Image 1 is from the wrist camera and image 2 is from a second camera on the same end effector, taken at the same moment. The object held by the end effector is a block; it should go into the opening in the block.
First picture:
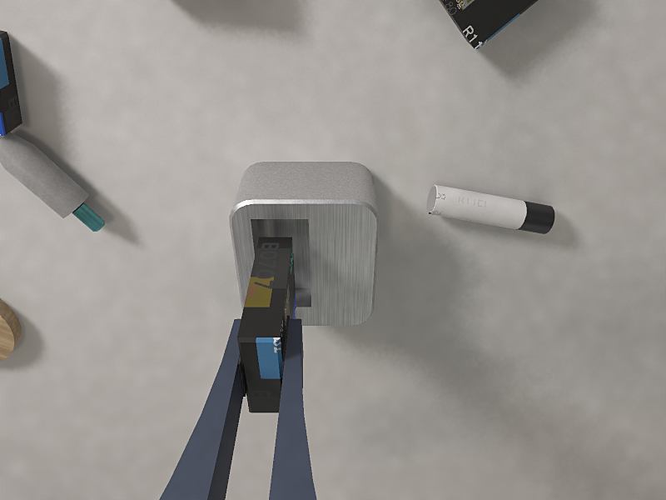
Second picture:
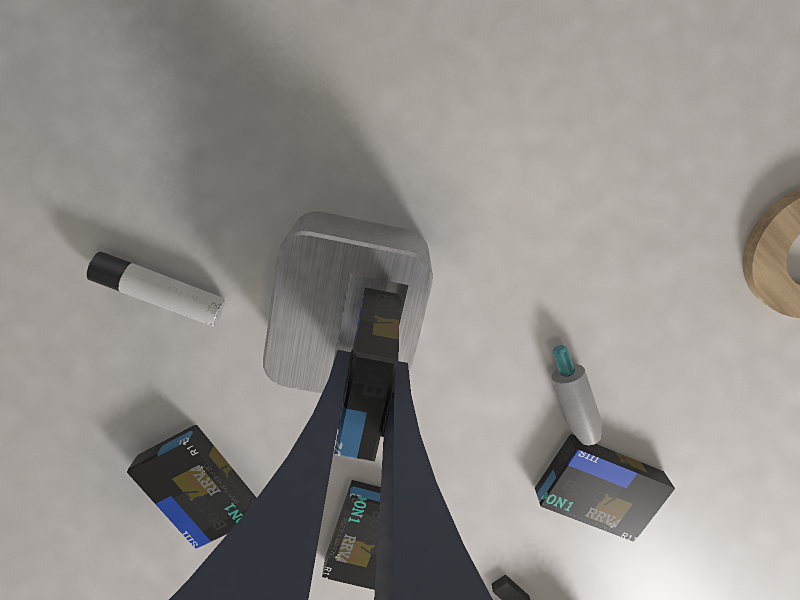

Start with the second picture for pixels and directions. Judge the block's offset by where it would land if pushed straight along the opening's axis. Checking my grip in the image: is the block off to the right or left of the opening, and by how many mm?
Right, 1.4 mm
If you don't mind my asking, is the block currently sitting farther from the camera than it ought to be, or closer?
closer
